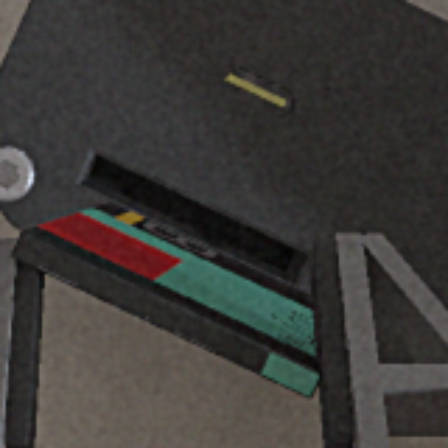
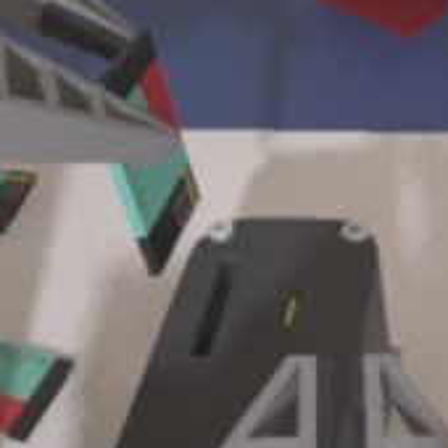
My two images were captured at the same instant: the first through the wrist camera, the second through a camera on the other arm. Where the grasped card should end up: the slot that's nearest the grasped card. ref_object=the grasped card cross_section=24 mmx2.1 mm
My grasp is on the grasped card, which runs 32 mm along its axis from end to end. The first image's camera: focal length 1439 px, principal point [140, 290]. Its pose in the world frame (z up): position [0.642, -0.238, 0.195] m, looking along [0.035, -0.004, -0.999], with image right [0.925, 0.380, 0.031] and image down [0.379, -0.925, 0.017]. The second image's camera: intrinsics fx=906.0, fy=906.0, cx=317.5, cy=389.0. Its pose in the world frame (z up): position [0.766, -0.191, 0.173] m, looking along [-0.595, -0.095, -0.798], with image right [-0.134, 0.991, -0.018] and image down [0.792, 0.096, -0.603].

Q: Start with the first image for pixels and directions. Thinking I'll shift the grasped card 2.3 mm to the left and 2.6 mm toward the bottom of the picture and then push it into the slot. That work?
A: No. That move goes the wrong way. Swing the grasped card's rear end 9 deg to the right, pivoting on its leading end. Shift the grasped card 2.3 mm to the left and 2.6 mm toward the top of the picture. Then slide it straight in.

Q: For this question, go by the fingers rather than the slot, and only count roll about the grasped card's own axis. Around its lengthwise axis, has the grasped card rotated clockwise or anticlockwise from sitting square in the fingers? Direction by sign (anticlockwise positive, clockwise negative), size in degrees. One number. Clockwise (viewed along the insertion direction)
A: -25
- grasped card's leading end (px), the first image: [222, 265]
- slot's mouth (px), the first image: [195, 219]
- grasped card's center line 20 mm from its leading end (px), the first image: [189, 293]
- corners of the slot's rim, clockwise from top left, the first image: [94, 153], [309, 255], [294, 286], [79, 184]
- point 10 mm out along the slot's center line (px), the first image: [196, 228]
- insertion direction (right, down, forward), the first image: [0.02, -0.13, 0.99]
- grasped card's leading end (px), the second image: [176, 236]
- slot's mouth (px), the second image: [215, 304]
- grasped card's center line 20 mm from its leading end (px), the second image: [141, 132]
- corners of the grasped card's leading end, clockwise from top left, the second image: [190, 199], [200, 199], [161, 276], [149, 277]
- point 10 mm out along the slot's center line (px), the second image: [203, 267]
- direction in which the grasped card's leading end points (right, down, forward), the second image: [0.18, 0.73, 0.66]
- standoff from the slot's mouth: 20.7 mm
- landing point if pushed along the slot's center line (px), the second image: [204, 315]
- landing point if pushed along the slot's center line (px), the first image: [215, 244]

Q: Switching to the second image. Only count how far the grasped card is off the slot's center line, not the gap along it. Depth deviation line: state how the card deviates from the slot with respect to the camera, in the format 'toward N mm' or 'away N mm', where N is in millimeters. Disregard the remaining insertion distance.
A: toward 2.1 mm

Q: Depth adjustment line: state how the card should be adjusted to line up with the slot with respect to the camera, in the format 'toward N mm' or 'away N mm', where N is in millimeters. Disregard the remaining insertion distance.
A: away 2.1 mm
